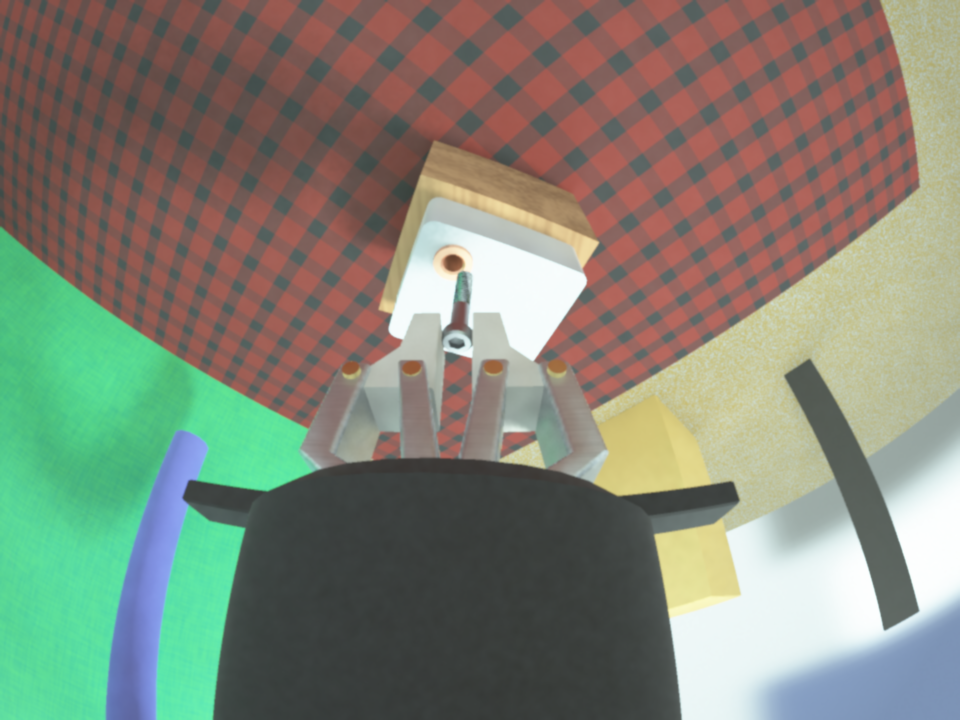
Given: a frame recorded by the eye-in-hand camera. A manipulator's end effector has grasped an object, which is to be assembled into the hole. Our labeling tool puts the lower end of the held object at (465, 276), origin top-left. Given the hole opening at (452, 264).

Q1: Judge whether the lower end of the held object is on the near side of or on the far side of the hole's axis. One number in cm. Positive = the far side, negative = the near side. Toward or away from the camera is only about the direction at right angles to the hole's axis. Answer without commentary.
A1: -0.06
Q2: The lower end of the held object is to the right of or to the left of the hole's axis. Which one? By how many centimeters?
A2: 0.46 cm right
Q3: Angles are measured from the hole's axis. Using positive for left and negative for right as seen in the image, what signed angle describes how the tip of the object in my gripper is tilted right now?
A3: -3°
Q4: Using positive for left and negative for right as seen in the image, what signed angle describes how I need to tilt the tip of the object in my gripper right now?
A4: 3°
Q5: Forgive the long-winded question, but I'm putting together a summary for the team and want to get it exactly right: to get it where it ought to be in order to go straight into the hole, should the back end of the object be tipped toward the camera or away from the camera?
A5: Toward
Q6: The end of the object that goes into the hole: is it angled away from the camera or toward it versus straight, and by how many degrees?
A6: Toward the camera, 3°
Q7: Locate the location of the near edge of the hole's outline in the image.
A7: (453, 255)
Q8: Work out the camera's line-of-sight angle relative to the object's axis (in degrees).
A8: 37
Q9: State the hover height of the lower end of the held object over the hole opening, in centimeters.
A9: 0.84
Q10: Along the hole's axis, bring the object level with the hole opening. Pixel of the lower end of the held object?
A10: (465, 264)
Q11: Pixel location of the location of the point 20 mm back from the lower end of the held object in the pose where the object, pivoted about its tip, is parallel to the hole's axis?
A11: (463, 312)
